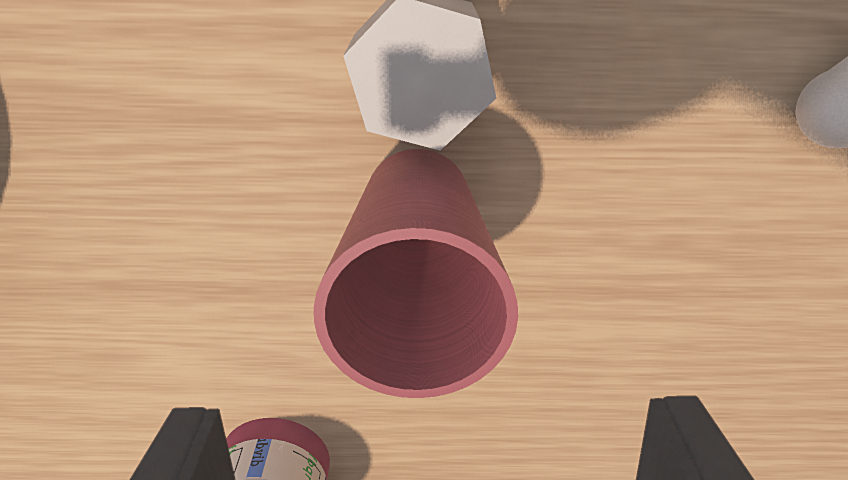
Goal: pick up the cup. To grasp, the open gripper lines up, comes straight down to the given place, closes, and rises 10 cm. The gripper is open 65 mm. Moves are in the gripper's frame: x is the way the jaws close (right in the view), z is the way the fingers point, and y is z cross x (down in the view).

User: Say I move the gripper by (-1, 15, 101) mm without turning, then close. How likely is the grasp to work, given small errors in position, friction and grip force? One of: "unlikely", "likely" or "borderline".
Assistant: borderline

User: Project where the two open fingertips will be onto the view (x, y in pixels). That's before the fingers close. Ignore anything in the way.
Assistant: (321, 240) and (532, 234)

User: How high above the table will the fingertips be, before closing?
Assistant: 80 mm
